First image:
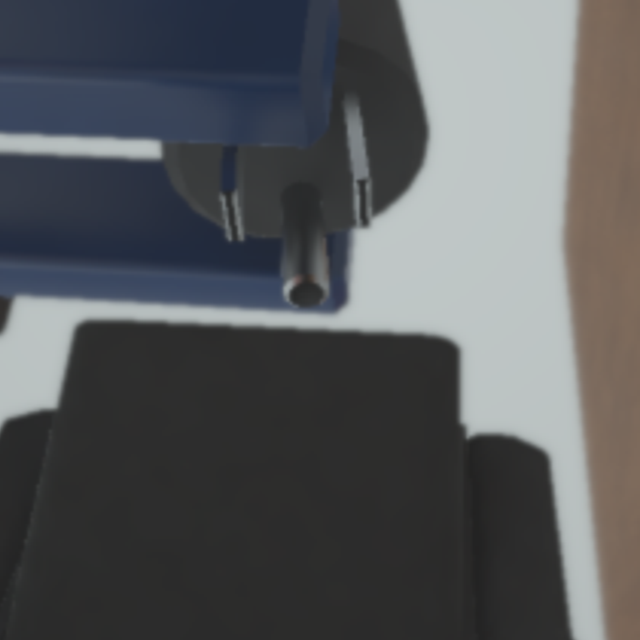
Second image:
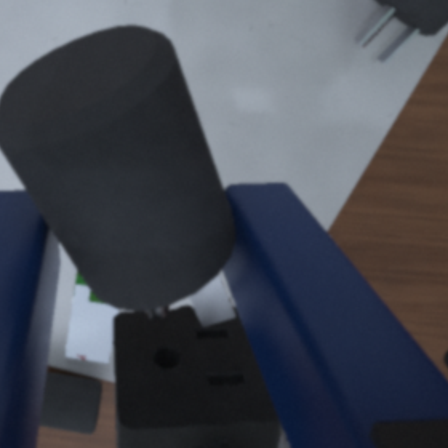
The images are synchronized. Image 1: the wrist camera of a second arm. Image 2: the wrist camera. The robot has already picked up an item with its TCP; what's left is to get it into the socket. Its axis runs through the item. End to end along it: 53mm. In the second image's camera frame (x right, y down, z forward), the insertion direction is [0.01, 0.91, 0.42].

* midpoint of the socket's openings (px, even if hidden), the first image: [286, 385]
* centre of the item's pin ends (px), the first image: [302, 252]
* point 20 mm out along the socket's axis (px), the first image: [305, 190]
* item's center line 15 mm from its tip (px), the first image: [297, 161]
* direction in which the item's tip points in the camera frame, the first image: [0.06, 0.57, -0.82]
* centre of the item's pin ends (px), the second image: [186, 302]
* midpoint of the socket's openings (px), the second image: [195, 355]
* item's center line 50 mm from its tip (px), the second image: [82, 85]
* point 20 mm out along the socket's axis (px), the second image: [200, 277]
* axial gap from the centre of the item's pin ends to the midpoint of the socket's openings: 0.0143 m
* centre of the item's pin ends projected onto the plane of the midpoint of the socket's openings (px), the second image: [183, 356]
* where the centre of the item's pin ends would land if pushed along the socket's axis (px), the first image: [288, 394]
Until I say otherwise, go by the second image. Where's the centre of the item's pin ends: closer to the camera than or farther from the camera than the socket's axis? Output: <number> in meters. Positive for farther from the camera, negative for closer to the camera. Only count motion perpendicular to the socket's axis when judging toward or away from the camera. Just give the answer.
-0.0006
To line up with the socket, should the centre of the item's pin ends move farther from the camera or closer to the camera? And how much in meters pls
farther, 0.0006 m
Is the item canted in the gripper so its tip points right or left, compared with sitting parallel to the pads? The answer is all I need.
right
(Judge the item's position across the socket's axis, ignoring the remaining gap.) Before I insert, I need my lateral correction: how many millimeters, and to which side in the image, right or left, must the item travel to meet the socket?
2.4 mm, right
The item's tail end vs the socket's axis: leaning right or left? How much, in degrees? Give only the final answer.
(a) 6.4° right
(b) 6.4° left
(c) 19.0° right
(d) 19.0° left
d
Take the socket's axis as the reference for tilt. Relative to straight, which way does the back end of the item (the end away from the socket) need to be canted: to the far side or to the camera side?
Far side
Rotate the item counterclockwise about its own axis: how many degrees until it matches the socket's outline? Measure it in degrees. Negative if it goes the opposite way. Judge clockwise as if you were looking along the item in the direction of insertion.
+0.8
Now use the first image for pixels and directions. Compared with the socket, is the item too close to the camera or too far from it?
Too far
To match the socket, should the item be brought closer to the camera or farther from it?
Closer
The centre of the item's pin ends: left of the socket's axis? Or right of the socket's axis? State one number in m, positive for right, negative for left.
+0.0002
